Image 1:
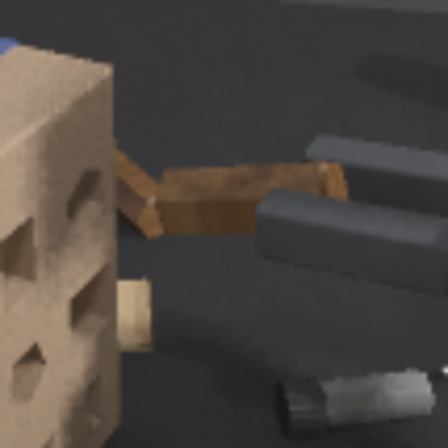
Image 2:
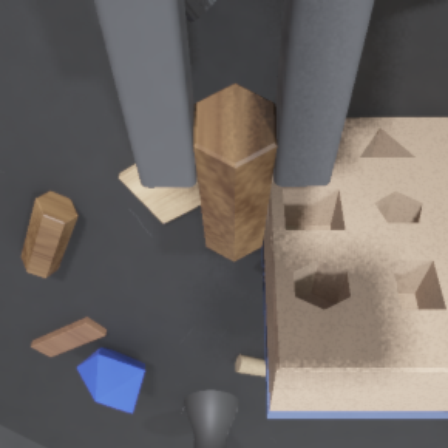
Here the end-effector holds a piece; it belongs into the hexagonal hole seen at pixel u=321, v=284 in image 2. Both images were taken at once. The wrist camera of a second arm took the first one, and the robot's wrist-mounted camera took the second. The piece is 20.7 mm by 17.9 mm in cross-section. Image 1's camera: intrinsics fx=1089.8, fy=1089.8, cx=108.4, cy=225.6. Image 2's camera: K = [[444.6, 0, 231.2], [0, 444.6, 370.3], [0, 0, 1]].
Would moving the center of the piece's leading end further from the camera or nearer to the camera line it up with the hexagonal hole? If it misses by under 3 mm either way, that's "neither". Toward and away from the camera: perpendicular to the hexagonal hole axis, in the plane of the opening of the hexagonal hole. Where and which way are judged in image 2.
Nearer

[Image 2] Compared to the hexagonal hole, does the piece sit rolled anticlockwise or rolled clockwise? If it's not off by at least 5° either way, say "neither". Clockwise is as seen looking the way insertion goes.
neither

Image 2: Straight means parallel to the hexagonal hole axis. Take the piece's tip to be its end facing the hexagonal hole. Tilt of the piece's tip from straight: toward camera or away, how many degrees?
Away, 18°

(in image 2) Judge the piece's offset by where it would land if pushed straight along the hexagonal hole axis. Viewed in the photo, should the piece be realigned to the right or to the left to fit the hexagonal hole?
Right

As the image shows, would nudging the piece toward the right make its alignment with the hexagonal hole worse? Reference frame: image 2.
No

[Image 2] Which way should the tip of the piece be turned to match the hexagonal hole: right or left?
Right

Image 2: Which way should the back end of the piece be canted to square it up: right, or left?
It should be canted left.

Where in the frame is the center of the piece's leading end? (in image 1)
x=172, y=203

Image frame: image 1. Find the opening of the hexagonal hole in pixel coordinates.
x=86, y=203

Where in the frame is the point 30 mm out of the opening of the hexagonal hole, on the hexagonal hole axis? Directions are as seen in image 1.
x=188, y=232

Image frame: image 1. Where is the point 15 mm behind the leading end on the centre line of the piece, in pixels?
x=218, y=201

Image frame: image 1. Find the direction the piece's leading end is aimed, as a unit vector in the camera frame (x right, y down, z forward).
[-0.81, 0.02, 0.59]

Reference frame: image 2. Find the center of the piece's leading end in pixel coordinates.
x=234, y=232

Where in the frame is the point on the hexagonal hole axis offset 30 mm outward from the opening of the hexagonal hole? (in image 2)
x=339, y=212

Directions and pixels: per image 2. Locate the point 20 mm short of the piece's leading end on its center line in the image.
x=234, y=198

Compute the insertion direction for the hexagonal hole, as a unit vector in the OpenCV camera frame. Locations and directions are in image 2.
[0.01, 0.47, 0.88]

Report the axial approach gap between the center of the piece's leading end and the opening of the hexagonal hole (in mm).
10.8

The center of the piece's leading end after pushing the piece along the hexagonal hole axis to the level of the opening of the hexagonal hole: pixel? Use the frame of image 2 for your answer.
x=234, y=255

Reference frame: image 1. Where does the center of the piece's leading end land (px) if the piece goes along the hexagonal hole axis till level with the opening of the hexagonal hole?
x=139, y=193

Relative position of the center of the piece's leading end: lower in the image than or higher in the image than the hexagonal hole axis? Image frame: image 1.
Higher

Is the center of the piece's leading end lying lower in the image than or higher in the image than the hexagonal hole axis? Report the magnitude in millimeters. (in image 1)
6.5 mm higher
